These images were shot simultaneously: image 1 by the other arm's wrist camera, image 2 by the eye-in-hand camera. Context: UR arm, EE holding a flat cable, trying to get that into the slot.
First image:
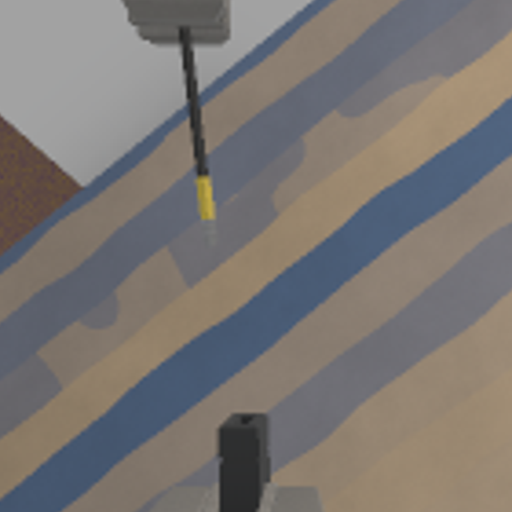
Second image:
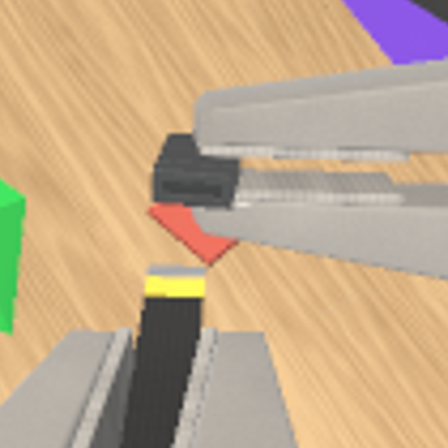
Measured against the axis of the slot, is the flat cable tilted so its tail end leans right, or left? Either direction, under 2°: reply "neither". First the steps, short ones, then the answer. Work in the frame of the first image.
Leading end at [211, 245]
30 mm back along its center line: [185, 36]
If it were straight, that would be at [204, 37]
The difference has a component of 18.9 px left
At about 6.9 px/mm, that's 18.9 / 6.9 = 2.7 mm
Its tail end leans asin(2.7 / 30) = 5° that way, so its leading end points right
Answer: Left
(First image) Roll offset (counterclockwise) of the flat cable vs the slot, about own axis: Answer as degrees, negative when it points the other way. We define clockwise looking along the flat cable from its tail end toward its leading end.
+2
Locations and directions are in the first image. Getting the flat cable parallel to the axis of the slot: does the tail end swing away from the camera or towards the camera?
Away
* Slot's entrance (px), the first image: [243, 419]
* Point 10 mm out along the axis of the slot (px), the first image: [242, 356]
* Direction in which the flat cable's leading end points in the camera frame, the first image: [0.08, 0.96, 0.27]
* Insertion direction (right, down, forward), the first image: [0.00, 0.98, 0.20]
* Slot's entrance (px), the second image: [192, 190]
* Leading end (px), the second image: [177, 268]
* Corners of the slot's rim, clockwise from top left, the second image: [164, 181], [220, 187], [219, 198], [163, 192]
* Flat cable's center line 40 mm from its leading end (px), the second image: [161, 403]
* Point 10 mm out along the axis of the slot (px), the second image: [185, 208]
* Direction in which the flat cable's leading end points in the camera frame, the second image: [-0.05, -0.46, 0.89]
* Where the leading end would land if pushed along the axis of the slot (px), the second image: [195, 213]
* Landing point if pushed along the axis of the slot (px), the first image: [217, 420]
